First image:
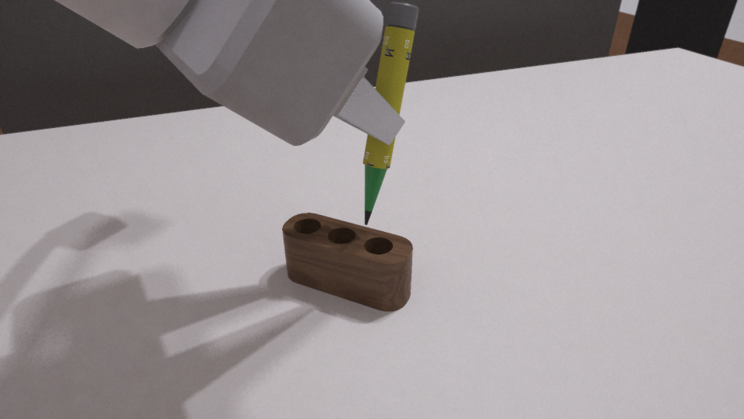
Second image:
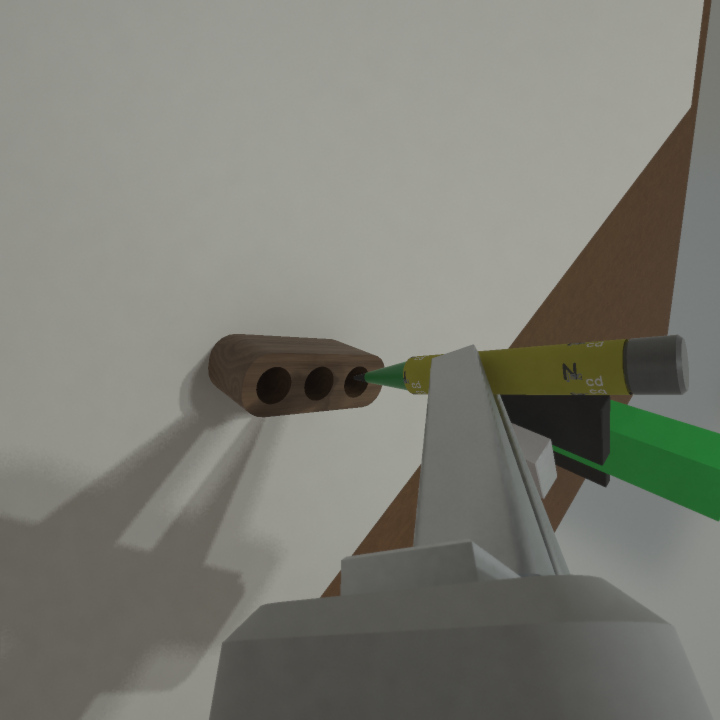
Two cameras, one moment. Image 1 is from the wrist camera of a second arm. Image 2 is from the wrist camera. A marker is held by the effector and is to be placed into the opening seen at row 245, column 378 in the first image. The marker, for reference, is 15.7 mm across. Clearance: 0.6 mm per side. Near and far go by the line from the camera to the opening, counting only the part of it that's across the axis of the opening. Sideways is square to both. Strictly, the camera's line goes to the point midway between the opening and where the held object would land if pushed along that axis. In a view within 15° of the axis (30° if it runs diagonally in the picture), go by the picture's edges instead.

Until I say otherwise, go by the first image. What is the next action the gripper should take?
Swing the marker's rear end 10 degrees left and 17 degrees towards the camera, pivoting on its leading end. Shift the marker 7.2 mm right and 9.3 mm towards the camera. Then slide it straight in.
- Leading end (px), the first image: (365, 224)
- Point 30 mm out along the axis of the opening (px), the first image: (378, 201)
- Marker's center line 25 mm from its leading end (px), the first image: (373, 183)
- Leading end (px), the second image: (354, 377)
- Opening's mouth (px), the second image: (356, 382)
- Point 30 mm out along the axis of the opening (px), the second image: (399, 402)
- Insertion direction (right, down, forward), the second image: [-0.66, -0.27, 0.70]
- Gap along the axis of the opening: 8.6 mm
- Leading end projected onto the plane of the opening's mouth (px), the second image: (343, 372)
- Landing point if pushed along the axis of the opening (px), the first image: (366, 236)

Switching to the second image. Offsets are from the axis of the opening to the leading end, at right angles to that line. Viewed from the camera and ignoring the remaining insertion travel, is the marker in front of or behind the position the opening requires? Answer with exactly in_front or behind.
in_front

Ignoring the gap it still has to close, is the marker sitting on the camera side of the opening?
Yes
